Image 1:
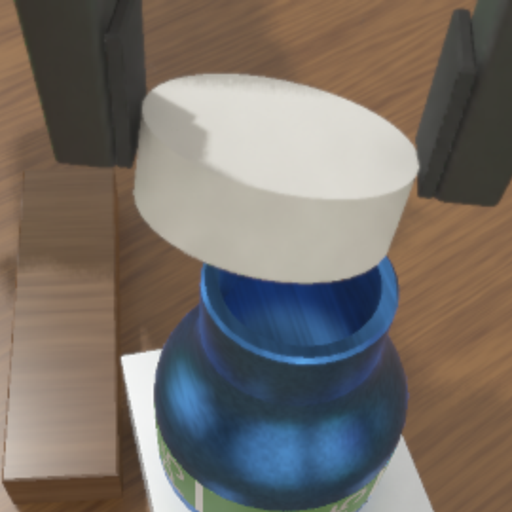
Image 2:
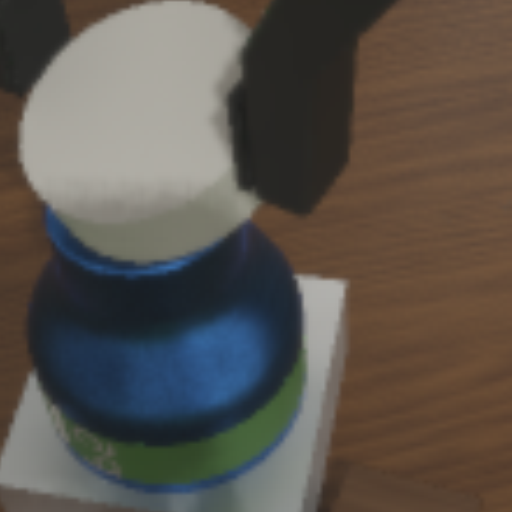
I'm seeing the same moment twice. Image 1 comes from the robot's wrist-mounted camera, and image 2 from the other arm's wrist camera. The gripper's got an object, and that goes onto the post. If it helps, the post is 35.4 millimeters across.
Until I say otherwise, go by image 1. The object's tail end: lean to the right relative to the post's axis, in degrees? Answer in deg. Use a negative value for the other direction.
6
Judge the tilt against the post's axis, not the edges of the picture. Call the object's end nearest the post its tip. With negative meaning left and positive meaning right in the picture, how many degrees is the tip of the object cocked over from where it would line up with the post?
-6°
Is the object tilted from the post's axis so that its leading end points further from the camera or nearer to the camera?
Nearer
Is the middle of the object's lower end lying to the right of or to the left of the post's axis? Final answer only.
Left
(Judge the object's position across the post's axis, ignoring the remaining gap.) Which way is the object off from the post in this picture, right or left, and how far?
Left, 8 mm
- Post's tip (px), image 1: (300, 279)
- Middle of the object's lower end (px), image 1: (263, 210)
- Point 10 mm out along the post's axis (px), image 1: (307, 238)
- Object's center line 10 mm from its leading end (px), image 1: (277, 148)
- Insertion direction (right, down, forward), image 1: [-0.02, 0.48, 0.88]
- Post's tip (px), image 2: (141, 194)
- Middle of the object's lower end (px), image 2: (168, 149)
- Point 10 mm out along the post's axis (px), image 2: (134, 154)
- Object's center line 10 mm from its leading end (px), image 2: (146, 116)
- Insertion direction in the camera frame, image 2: [-0.02, 0.62, 0.78]
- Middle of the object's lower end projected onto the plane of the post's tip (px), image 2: (177, 211)
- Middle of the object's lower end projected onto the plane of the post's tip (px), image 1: (256, 274)
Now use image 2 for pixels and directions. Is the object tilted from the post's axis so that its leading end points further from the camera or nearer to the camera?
Further
